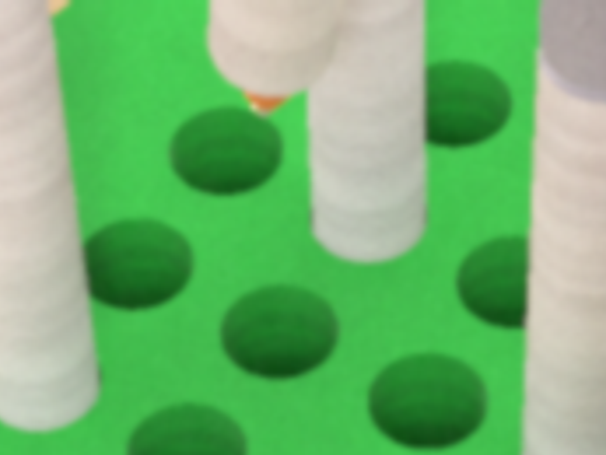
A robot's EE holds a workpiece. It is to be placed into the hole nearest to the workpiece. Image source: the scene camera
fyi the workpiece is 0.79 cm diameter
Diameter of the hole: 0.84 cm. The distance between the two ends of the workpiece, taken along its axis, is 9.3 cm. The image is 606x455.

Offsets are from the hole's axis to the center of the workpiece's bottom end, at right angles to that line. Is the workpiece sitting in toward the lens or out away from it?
out
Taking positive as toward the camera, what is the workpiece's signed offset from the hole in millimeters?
-1 mm
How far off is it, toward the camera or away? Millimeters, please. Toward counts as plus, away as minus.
-1 mm
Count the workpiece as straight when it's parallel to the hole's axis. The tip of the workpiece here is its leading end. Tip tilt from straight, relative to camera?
15° away from the camera.
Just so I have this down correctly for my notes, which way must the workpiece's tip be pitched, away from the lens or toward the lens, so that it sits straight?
Toward
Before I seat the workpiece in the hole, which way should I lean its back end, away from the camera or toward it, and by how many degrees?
Away from the camera, by 15 degrees.
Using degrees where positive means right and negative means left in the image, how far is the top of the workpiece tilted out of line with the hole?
5°
